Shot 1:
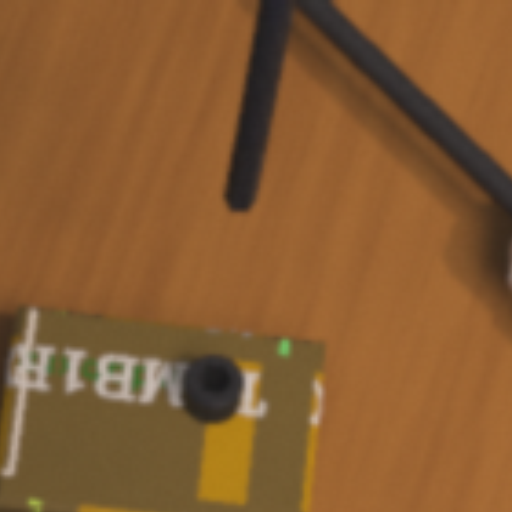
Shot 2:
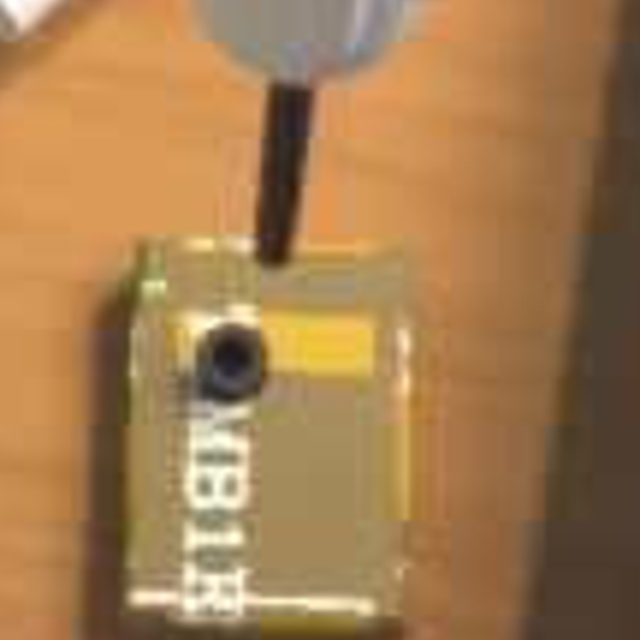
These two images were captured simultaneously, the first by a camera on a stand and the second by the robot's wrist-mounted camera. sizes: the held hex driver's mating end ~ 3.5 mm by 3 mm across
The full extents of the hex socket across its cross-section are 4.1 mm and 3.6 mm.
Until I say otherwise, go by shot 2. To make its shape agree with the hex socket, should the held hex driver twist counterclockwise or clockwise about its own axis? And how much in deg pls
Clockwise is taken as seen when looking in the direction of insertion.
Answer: Hard to tell from this view: somewhere between 7° clockwise and 26° counterclockwise. I'd look again from closer, or from another side.
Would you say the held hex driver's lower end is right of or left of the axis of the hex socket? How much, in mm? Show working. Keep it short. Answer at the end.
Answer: Tip at (272, 252), hex socket at (233, 357)
Gap along the axis ≈ 39.7 mm
Pushed straight in, it lands at (259, 370)
Its miss has a component of 26.1 px right
Scale that way ≈ 10.63 px/mm
Offset = 26.1 / 10.63 = 2.5 mm
Answer: Right, 2.5 mm
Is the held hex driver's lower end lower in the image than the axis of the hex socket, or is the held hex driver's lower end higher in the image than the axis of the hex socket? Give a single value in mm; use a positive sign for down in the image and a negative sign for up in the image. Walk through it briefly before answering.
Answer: Tip at (272, 252), hex socket at (233, 357)
Gap along the axis ≈ 39.7 mm
Pushed straight in, it lands at (259, 370)
Its miss has a component of 13.4 px down in the image
Scale that way ≈ 10.53 px/mm
Offset = 13.4 / 10.53 = 1.3 mm
Answer: +1.3
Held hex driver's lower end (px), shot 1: (239, 200)
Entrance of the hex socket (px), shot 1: (214, 378)
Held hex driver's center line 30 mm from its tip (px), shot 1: (273, 24)
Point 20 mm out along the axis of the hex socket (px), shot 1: (233, 284)
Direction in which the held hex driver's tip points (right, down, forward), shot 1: [0.00, 0.37, 0.93]
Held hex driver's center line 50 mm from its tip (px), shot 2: (296, 45)
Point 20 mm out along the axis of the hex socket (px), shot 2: (237, 300)
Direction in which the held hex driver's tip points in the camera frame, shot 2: [0.00, 0.38, 0.92]
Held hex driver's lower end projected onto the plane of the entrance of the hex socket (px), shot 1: (202, 396)
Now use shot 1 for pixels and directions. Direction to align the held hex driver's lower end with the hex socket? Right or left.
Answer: Right
